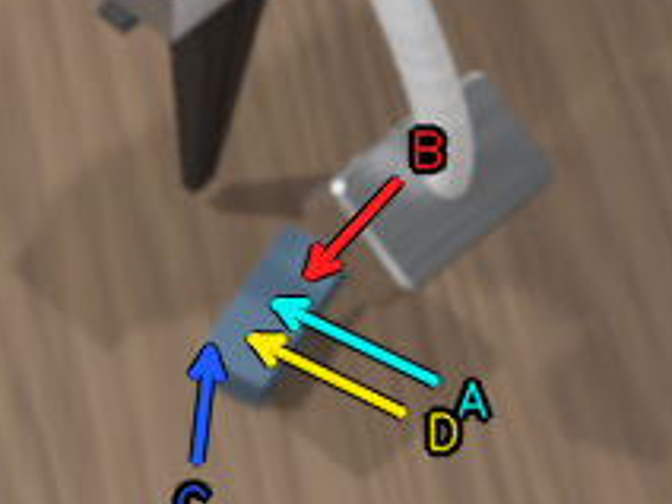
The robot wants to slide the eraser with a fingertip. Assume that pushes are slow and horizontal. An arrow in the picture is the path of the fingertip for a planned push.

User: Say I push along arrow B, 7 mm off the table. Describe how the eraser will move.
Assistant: It slides along with almost no turn.
